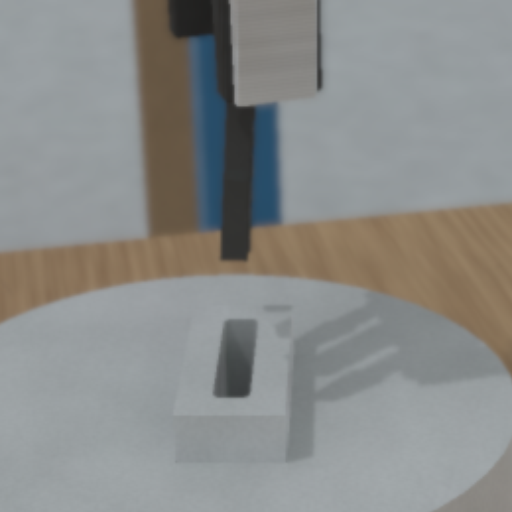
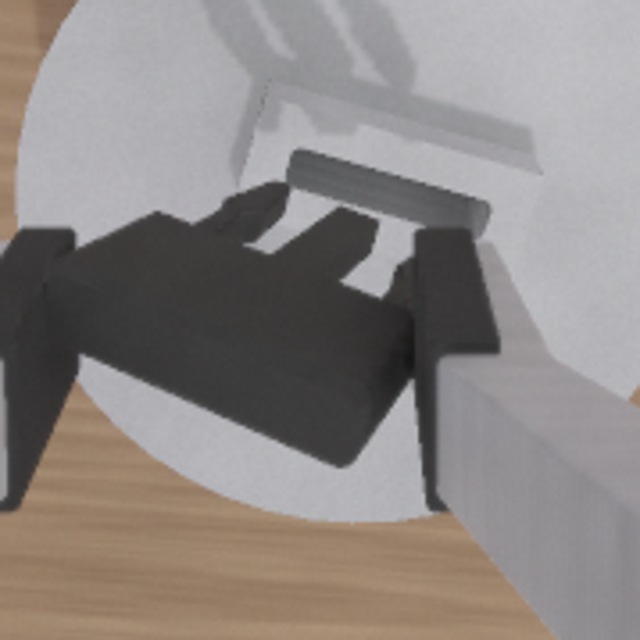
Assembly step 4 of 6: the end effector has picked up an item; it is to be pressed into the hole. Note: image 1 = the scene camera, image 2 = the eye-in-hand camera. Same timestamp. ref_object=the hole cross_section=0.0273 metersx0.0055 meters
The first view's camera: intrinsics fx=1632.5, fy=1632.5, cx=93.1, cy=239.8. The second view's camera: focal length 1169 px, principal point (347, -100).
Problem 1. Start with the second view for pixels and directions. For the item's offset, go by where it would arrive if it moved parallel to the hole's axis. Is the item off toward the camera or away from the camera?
toward the camera
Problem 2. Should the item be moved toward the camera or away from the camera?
away from the camera
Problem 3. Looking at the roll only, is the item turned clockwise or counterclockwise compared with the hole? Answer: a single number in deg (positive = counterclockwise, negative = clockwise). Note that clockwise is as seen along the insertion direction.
1.8
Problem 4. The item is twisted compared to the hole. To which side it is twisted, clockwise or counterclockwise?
Counterclockwise
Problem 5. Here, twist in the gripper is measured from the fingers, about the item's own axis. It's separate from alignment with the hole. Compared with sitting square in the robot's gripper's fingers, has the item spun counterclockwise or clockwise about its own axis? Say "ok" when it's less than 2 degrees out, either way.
clockwise
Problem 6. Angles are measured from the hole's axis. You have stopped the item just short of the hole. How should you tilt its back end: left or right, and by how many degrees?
Right, 16.7°
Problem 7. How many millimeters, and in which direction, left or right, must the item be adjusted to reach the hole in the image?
4.1 mm, right
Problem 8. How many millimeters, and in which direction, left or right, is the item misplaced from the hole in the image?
4.1 mm, left
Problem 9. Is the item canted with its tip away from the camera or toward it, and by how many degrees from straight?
Tip away from the camera, 9.9°
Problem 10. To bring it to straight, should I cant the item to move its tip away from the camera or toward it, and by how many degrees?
Tip toward the camera, 9.9°
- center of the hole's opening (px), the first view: (236, 356)
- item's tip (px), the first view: (236, 255)
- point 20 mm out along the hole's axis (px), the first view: (230, 236)
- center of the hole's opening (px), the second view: (388, 194)
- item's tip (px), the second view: (357, 227)
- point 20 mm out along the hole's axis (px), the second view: (394, 258)
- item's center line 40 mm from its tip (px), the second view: (221, 337)
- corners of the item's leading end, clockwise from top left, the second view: (272, 178), (454, 246), (445, 279), (264, 210)
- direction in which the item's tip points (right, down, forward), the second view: [0.30, 0.04, 0.95]
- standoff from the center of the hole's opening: 15.0 mm
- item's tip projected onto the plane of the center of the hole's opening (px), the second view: (356, 182)
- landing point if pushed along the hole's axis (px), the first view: (240, 343)
